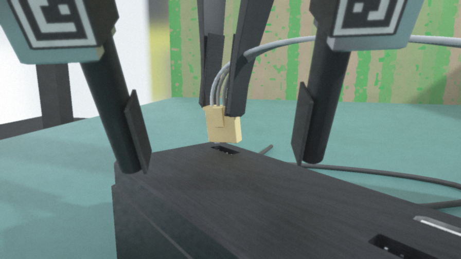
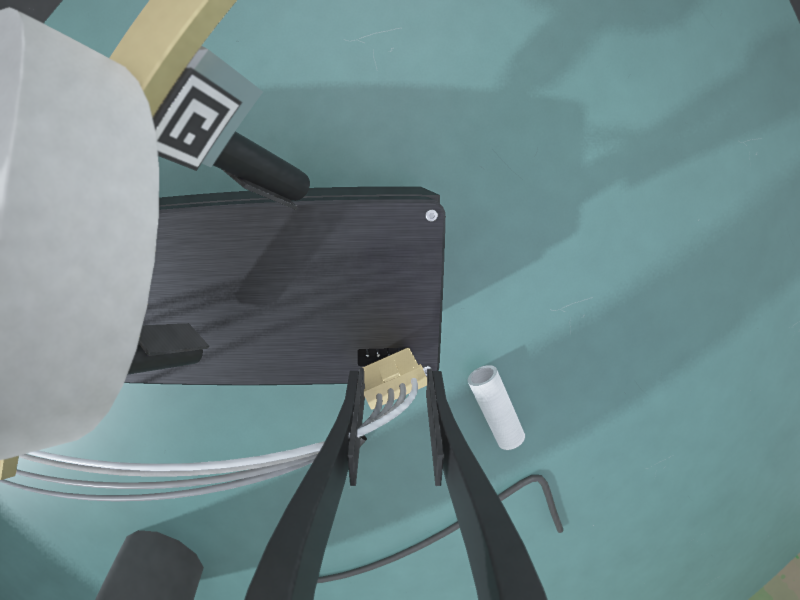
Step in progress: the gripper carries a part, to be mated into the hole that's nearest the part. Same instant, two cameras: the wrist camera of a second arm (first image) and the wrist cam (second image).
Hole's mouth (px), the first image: (224, 149)
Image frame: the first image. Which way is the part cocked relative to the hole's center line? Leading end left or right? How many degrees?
Right, 6°
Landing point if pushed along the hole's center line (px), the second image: (386, 359)
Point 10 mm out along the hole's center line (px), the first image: (224, 133)
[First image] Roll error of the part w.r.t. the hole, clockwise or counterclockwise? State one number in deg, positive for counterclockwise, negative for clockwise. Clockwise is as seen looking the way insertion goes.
22
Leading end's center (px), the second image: (388, 365)
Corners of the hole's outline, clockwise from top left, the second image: (357, 349), (410, 347), (410, 364), (357, 366)
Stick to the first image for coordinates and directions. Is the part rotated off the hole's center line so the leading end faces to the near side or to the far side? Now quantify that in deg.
Far side, 2°
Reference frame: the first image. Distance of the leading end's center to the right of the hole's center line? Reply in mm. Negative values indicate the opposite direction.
0.2
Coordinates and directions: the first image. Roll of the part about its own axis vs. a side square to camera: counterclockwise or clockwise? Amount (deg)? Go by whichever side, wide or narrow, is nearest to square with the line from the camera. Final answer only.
Clockwise, 31°
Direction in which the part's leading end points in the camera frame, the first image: [0.10, 0.97, 0.23]
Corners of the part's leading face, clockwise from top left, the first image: (208, 142), (214, 138), (242, 140), (237, 143)
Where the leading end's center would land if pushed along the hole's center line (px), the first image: (225, 149)
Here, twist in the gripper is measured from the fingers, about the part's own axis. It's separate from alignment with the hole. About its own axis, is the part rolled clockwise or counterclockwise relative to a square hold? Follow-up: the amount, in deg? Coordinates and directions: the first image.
Counterclockwise, 23°
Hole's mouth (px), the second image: (384, 356)
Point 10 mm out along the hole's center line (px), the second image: (386, 368)
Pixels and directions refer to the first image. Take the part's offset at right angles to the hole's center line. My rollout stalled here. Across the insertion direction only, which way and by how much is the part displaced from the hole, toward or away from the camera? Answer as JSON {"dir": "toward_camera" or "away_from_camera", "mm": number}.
{"dir": "away_from_camera", "mm": 1.6}
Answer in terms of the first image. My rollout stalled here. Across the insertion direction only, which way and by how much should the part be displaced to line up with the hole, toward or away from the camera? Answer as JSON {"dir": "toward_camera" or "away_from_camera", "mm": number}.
{"dir": "toward_camera", "mm": 1.6}
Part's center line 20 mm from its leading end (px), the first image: (221, 108)
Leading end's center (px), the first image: (225, 141)
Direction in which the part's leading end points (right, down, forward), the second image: [-0.16, -0.22, 0.96]
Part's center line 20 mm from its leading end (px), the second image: (395, 386)
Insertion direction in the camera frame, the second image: [-0.11, -0.32, 0.94]
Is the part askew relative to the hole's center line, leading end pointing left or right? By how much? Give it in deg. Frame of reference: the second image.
Left, 4°
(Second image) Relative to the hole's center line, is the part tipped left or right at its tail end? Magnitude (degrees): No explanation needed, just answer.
Right, 4°
